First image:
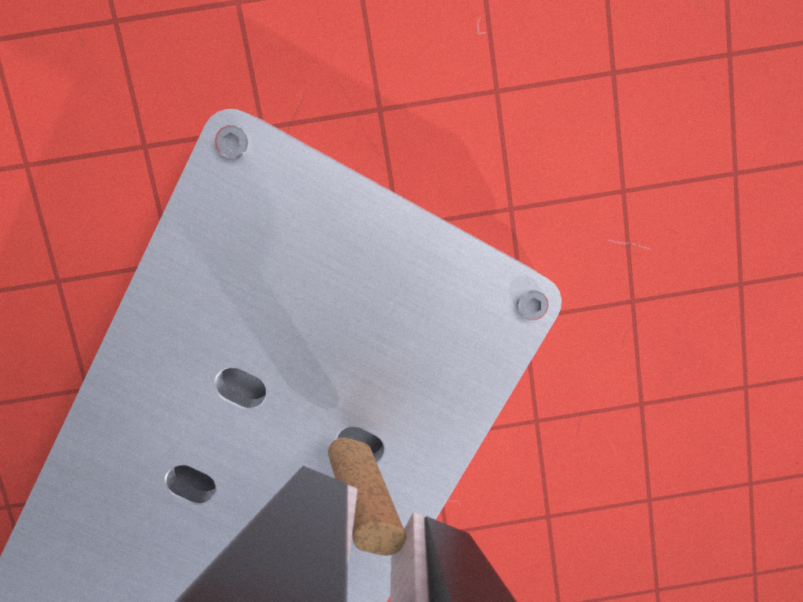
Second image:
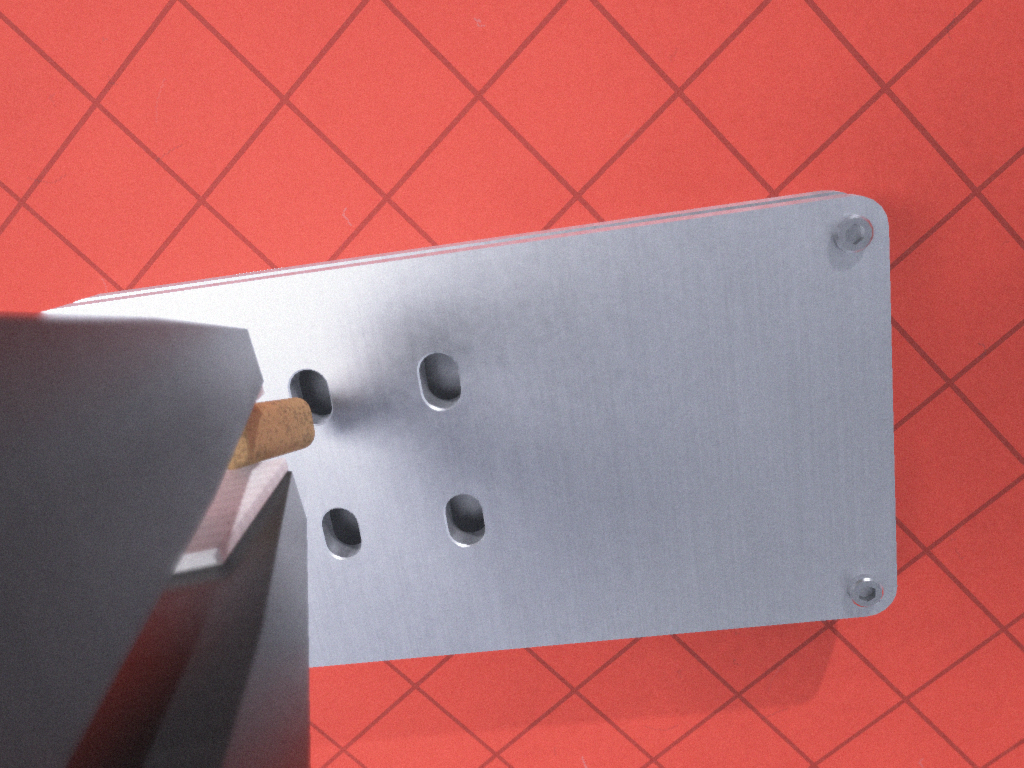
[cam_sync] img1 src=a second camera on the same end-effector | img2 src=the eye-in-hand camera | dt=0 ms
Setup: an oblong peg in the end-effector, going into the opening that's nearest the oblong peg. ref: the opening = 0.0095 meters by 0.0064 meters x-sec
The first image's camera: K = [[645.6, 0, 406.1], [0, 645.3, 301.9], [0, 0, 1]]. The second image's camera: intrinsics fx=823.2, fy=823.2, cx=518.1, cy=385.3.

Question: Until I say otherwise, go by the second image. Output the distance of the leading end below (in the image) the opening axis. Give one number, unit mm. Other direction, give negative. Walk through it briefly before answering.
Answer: Leading end at (297, 423), opening at (310, 397)
Gap along the axis ≈ 6.0 mm
Pushed straight in, it lands at (309, 411)
Its miss has a component of 13.8 px toward the bottom of the picture
Scale that way ≈ 5.72 px/mm
Offset = 13.8 / 5.72 = 2.4 mm
So: 2.4
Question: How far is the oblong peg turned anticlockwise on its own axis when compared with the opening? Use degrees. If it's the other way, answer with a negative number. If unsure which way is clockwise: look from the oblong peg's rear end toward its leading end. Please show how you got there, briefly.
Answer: Across its leading end, its midline runs from (292, 397) to (302, 448)
Matched to the opening, that would run from (294, 397) to (301, 448)
So it's rolled about 4° anticlockwise
So: 4
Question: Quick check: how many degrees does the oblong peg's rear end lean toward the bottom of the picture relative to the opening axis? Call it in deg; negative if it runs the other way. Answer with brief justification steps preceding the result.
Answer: Leading end at (297, 423)
20 mm back along its center line: (244, 434)
If it were straight, that would be at (251, 471)
The difference has a component of 34.5 px toward the top of the picture
At about 6.88 px/mm, that's 34.5 / 6.88 = 5.0 mm
Its rear end leans asin(5.0 / 20) = 14° that way, so its leading end points toward the bottom of the picture
So: -14
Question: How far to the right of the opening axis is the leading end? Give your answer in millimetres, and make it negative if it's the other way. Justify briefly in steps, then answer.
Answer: Leading end at (297, 423), opening at (310, 397)
Gap along the axis ≈ 6.0 mm
Pushed straight in, it lands at (309, 411)
Its miss has a component of 2.1 px to the left
Scale that way ≈ 5.89 px/mm
Offset = 2.1 / 5.89 = 0.4 mm
So: -0.4
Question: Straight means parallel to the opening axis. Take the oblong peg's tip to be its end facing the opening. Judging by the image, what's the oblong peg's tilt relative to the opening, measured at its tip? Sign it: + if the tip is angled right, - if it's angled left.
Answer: 2°
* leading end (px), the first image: (349, 451)
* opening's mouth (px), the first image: (360, 446)
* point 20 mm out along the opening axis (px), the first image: (356, 498)
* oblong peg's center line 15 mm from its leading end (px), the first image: (366, 500)
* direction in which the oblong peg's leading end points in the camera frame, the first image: [-0.26, -0.31, 0.91]
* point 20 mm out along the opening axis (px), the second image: (267, 439)
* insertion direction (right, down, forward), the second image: [0.06, -0.28, 0.96]
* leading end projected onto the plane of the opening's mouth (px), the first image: (351, 438)
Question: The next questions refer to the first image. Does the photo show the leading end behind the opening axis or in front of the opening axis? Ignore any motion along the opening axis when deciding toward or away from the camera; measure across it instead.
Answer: in front
